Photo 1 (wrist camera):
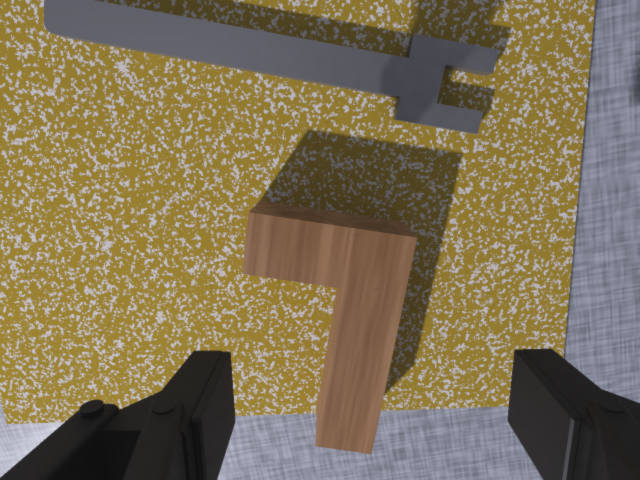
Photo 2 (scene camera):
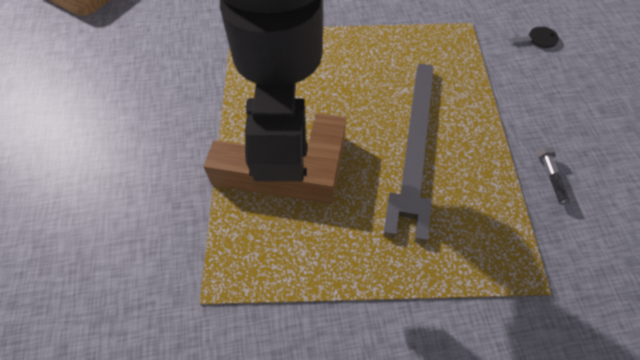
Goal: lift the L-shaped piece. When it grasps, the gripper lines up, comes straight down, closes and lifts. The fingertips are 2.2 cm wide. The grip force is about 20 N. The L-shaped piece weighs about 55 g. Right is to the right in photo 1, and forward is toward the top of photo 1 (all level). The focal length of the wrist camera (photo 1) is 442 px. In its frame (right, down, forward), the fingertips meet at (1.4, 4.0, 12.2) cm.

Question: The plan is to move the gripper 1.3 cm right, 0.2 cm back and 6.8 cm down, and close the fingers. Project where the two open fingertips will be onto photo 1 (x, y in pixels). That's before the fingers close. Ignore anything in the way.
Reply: (297, 301) and (476, 300)

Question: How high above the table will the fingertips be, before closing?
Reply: 1.3 cm

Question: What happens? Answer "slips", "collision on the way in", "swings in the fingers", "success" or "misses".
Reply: success

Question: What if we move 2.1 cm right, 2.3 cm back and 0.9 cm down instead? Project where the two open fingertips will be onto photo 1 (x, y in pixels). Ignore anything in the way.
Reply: (311, 436) and (559, 436)

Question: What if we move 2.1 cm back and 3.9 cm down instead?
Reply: (257, 378) and (461, 377)
